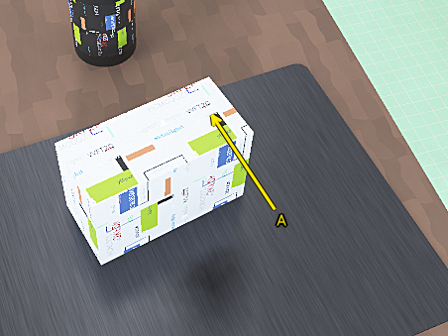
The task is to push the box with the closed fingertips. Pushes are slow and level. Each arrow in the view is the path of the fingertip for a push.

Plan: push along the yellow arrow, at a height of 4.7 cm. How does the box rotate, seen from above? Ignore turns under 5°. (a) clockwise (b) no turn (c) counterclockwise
c

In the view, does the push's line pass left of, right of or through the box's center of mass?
Right of it

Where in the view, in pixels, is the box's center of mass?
[155, 170]

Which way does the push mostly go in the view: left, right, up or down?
up

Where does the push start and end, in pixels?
From [274, 208] to [212, 116]
